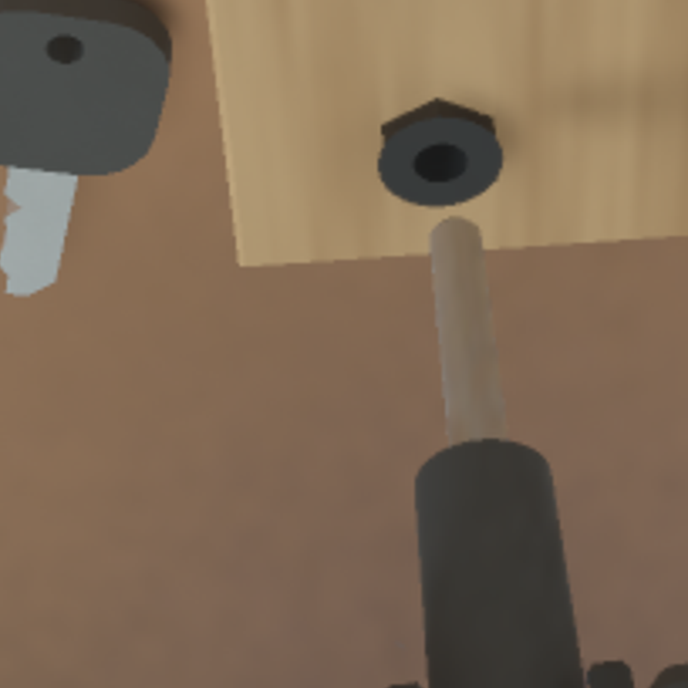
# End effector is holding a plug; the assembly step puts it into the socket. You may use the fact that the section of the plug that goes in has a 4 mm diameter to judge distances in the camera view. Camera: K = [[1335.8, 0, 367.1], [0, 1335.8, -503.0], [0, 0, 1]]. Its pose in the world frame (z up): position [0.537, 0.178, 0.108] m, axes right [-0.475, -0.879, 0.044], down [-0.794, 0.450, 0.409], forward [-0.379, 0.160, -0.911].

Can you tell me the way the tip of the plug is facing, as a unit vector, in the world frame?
[0.00, 0.00, -1.00]
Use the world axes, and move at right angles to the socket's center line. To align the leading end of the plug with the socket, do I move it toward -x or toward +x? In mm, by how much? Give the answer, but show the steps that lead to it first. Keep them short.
Move to the right ≈ -0.5 mm, along [-0.38, -0.92, 0.00]
Move away from the viewer ≈ 3.4 mm, along [-0.92, 0.38, 0.00]
x: -0.5 × -0.38 + 3.4 × -0.92 = -2.9 mm
So: -x, 2.9 mm
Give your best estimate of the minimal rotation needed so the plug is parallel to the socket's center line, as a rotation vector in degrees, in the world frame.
[0, 0, 0]
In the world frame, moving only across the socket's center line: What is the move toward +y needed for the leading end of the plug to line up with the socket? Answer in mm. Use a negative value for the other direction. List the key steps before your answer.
Move to the right ≈ -0.5 mm, along [-0.38, -0.92, 0.00]
Move away from the viewer ≈ 3.4 mm, along [-0.92, 0.38, 0.00]
y: -0.5 × -0.92 + 3.4 × 0.38 = 1.8 mm
So: 1.8
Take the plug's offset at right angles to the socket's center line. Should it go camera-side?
No.
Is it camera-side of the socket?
Yes.
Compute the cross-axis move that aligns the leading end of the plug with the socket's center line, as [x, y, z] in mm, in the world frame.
[-3.0, 1.8, 0.0]
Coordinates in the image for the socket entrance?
[440, 162]
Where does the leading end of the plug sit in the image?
[454, 229]
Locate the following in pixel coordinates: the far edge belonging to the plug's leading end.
[455, 241]
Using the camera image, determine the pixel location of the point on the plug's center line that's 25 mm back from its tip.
[497, 608]
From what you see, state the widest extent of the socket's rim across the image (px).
55 px
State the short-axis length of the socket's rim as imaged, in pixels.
38 px
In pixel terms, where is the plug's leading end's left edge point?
[436, 231]
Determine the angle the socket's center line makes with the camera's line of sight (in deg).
51°
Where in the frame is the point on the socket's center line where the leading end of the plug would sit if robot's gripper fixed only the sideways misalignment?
[451, 260]
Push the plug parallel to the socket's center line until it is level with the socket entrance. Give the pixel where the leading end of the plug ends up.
[443, 133]
